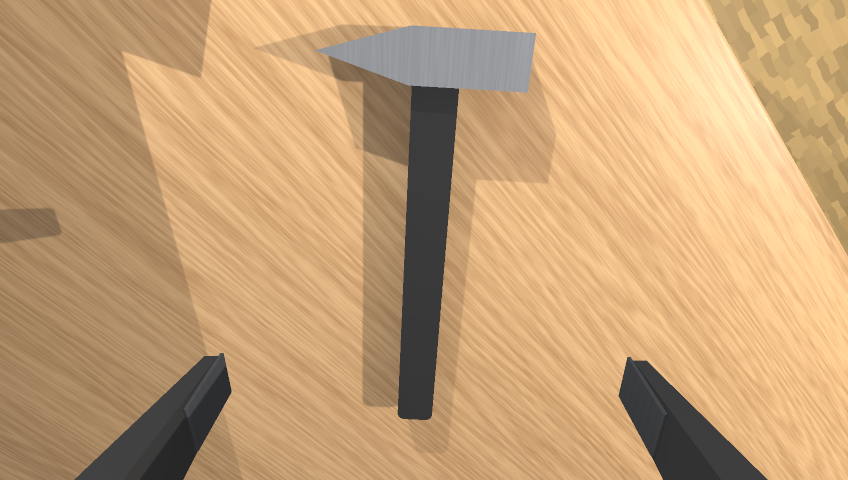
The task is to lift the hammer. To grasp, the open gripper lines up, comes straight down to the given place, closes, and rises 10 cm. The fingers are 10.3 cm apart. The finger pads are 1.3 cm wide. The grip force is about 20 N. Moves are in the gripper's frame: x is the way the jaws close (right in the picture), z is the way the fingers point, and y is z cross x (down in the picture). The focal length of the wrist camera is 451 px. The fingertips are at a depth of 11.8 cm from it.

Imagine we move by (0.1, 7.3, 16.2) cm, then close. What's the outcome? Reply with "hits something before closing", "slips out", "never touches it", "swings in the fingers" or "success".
swings in the fingers

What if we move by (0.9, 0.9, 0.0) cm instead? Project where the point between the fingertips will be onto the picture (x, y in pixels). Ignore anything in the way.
(459, 400)

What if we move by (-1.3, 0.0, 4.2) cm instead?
(386, 292)

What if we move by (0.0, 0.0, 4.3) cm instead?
(425, 290)

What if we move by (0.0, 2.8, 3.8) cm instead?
(424, 365)

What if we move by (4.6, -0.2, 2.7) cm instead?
(571, 312)

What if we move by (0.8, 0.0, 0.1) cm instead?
(455, 371)

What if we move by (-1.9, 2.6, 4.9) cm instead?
(376, 341)

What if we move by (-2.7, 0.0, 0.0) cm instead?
(322, 373)
